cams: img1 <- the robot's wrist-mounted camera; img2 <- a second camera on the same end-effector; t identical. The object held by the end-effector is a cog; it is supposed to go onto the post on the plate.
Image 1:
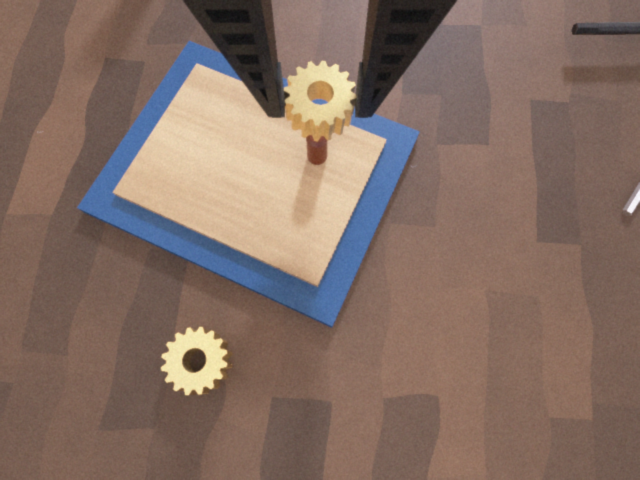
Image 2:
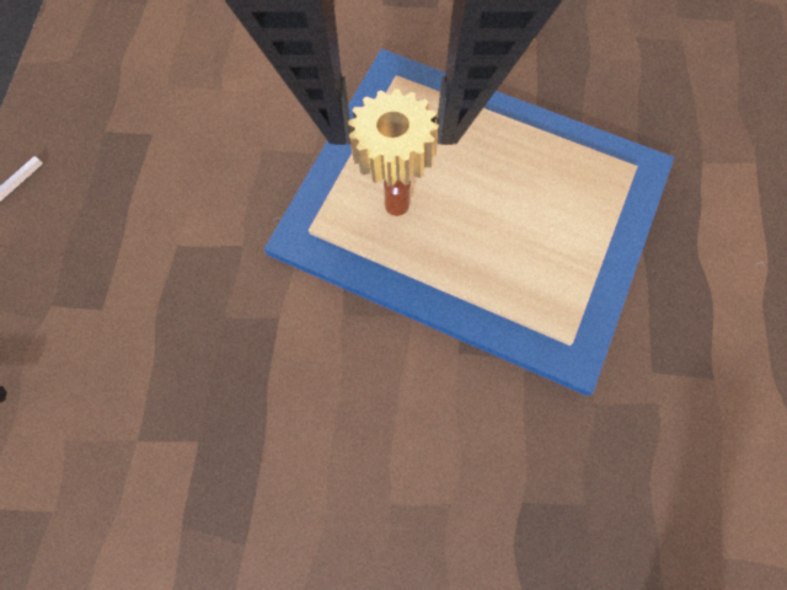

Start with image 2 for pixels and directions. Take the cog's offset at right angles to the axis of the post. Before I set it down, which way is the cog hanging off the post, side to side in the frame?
Left
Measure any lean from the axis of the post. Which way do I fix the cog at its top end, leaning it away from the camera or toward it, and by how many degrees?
Toward the camera, 4°
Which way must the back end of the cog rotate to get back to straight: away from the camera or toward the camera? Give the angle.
Toward the camera, 4°
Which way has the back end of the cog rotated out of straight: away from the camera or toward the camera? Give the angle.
Away from the camera, 4°
